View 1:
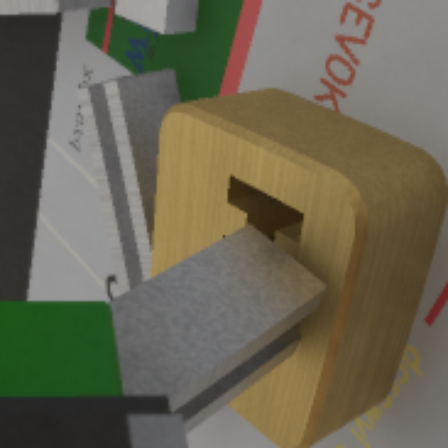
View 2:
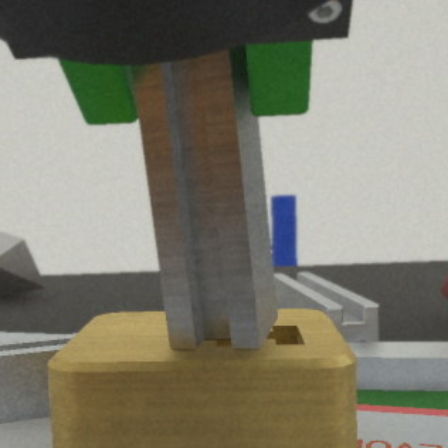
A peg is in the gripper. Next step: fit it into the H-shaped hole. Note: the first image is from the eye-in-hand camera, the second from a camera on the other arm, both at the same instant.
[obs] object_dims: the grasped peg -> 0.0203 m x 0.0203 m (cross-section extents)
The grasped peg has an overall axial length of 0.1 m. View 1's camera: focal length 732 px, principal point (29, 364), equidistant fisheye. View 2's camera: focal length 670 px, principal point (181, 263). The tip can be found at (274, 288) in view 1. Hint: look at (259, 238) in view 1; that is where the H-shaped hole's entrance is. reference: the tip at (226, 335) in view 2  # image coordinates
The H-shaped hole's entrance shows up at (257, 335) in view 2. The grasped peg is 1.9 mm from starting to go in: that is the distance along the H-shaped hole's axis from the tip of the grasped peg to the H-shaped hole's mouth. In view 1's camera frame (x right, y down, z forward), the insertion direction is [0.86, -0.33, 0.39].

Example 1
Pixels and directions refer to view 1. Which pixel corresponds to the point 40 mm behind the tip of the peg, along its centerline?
(132, 381)
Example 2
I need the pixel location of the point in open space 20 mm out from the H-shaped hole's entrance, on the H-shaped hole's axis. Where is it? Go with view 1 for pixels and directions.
(186, 263)
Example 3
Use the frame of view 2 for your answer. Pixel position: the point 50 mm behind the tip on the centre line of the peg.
(200, 113)
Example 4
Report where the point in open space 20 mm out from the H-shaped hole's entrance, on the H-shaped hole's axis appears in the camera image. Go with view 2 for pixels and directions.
(255, 252)
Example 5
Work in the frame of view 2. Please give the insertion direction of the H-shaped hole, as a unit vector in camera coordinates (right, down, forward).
[0.04, 0.99, 0.11]
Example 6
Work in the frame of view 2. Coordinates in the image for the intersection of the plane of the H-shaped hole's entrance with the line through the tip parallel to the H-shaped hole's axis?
(226, 343)
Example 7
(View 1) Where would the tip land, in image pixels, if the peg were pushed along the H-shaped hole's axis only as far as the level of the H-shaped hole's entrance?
(280, 286)
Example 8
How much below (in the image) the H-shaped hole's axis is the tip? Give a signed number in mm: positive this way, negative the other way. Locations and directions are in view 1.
+11
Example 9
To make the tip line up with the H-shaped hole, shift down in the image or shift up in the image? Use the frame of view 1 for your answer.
Up
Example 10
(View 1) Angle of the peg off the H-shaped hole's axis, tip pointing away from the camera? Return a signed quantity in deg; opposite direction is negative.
+2
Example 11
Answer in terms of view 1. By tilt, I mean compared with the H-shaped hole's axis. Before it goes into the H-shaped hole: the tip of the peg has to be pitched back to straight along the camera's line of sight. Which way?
Toward the lens
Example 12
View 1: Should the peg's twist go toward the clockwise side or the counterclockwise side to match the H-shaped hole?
counterclockwise
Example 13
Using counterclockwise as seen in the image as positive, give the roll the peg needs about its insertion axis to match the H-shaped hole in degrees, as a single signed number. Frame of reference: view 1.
14
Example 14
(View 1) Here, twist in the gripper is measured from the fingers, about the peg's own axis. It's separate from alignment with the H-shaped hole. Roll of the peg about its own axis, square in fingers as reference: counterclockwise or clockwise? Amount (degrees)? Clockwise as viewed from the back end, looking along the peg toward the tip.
Clockwise, 11 degrees
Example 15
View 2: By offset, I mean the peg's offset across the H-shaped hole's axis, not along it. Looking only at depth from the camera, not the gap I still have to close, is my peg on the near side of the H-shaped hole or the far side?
It's on the near side.
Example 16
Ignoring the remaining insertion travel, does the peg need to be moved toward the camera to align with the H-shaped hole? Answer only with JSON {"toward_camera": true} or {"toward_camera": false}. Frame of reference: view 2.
{"toward_camera": false}
